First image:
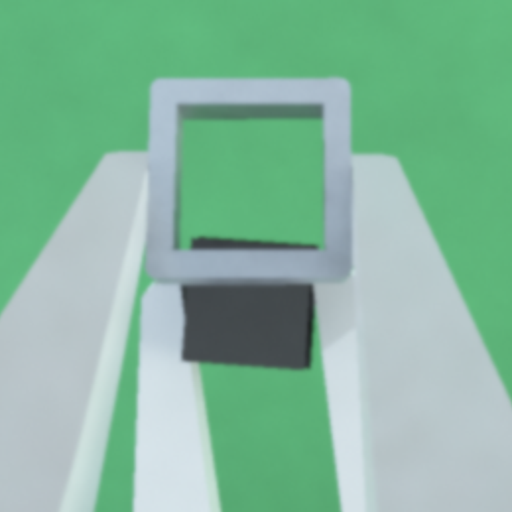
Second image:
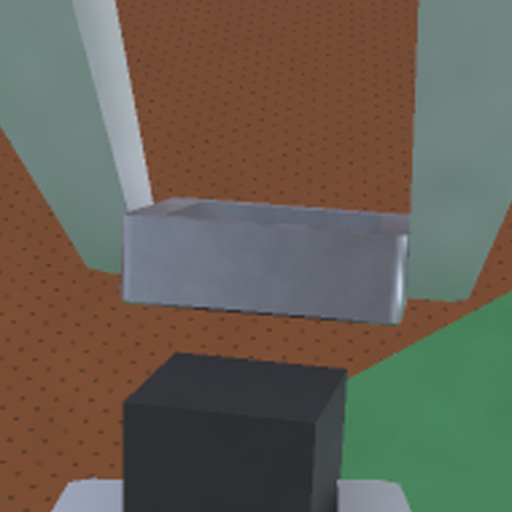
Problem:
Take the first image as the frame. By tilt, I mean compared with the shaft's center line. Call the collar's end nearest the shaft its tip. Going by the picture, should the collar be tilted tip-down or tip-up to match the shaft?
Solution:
tip-up
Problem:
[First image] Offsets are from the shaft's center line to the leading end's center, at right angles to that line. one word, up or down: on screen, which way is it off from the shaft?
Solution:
up
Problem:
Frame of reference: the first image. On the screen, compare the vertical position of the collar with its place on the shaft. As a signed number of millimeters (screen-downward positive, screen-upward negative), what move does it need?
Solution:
+16.6 mm
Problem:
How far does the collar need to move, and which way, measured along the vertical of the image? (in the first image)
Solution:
16.6 mm toward the bottom
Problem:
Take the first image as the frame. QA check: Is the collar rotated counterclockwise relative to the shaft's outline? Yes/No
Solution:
Yes
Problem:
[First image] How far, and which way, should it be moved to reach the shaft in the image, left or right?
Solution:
0.9 mm left
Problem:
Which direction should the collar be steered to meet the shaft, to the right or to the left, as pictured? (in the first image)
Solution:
It should be steered to the left.
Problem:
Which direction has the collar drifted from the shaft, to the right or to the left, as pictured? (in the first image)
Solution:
It has drifted to the right.
